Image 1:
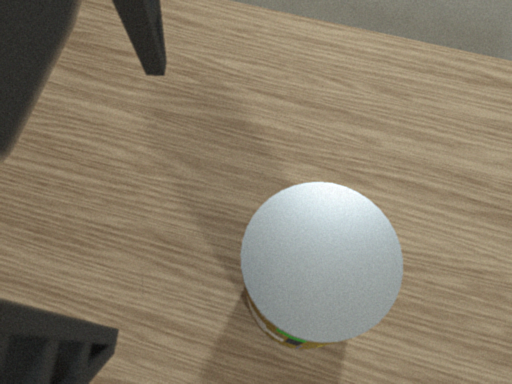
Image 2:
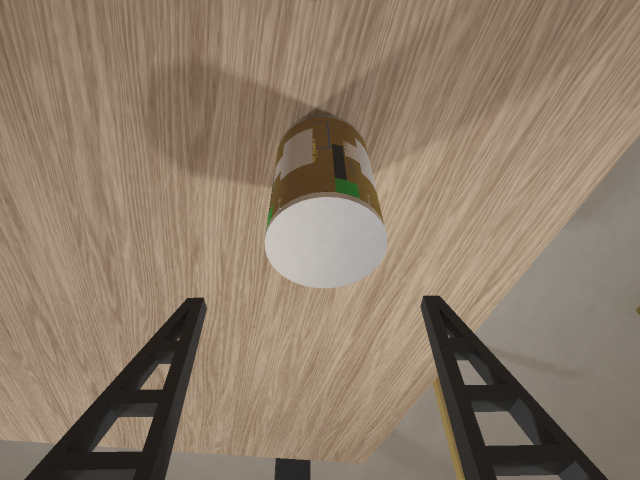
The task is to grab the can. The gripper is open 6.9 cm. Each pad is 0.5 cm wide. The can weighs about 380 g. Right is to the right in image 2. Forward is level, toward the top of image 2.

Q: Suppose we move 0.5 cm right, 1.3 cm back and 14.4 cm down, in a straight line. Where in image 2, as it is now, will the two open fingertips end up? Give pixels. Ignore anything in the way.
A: (266, 136) and (376, 136)

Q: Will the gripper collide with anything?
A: No.

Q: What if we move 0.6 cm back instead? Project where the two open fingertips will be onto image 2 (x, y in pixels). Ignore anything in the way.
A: (209, 315) and (418, 313)

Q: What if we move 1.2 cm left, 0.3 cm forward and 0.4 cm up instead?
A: (161, 308) and (387, 306)

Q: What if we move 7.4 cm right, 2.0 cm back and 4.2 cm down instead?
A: (404, 256) and (560, 255)

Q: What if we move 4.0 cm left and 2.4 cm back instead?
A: (107, 348) and (300, 345)

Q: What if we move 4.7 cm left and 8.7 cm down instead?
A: (147, 164) and (288, 164)

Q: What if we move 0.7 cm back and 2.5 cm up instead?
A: (191, 387) and (436, 384)

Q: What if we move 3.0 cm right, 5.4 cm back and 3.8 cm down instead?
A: (304, 311) and (444, 310)
